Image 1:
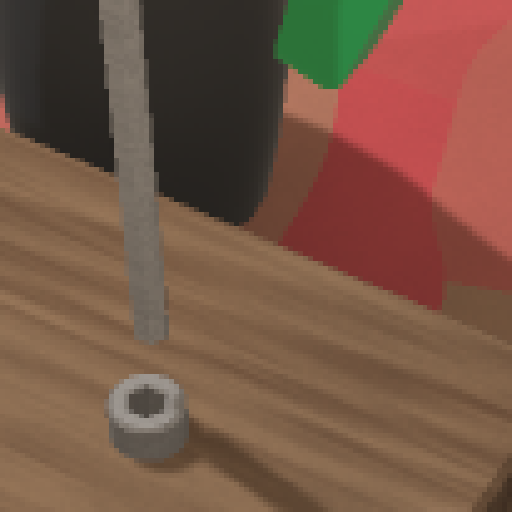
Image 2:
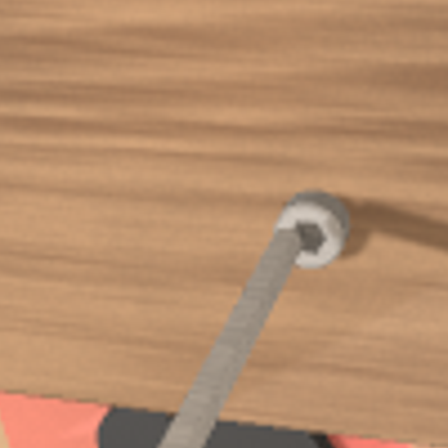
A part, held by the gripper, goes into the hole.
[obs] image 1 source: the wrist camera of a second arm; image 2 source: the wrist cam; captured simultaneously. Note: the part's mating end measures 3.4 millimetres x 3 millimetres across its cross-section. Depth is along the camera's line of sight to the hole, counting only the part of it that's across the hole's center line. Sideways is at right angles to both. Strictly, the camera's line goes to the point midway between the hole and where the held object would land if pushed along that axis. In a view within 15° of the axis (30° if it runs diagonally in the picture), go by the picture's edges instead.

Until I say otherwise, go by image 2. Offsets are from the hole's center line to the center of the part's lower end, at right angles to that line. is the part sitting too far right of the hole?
no

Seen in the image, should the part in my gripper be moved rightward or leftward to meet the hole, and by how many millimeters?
Rightward, 1.6 mm

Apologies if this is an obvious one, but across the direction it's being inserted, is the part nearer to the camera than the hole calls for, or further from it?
nearer

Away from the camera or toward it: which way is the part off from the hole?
toward
